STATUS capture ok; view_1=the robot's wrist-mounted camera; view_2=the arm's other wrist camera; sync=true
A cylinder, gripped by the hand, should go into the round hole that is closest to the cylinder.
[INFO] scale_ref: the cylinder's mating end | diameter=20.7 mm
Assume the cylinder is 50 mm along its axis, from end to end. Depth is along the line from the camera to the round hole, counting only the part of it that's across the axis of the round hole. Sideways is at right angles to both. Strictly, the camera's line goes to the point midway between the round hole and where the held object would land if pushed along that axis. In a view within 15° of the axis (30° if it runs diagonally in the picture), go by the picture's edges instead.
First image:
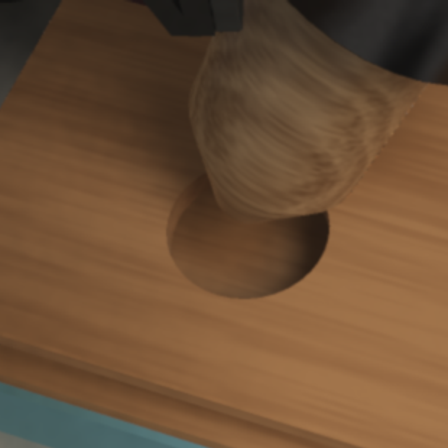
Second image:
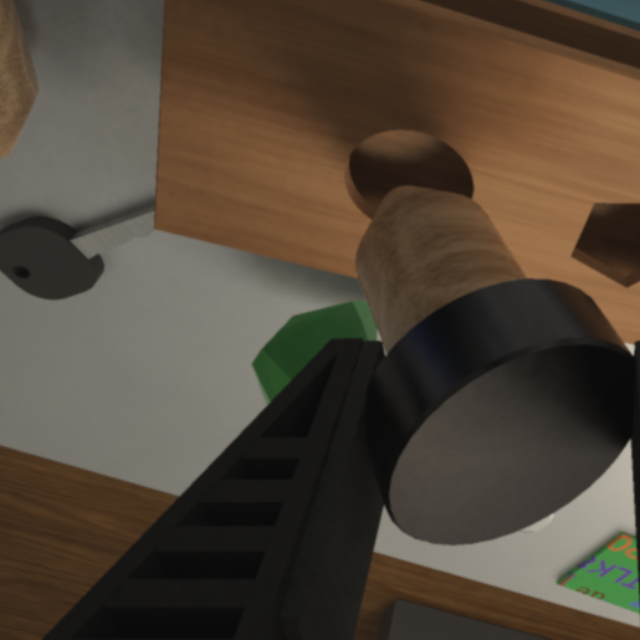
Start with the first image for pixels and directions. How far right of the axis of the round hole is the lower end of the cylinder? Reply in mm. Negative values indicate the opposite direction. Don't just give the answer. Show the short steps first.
Tip at (242, 199), round hole at (248, 228)
Gap along the axis ≈ 5.5 mm
Pushed straight in, it lands at (248, 227)
Its miss has a component of 0.2 px right
Scale that way ≈ 7.69 px/mm
Offset = 0.2 / 7.69 = 0.0 mm
So: 0.0

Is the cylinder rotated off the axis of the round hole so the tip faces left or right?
left
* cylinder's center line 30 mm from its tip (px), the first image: (344, 11)
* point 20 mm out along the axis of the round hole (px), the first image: (223, 111)
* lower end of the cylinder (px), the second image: (402, 203)
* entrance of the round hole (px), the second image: (409, 184)
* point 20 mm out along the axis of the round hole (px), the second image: (383, 267)
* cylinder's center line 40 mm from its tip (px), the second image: (494, 386)
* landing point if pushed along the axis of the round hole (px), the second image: (409, 183)
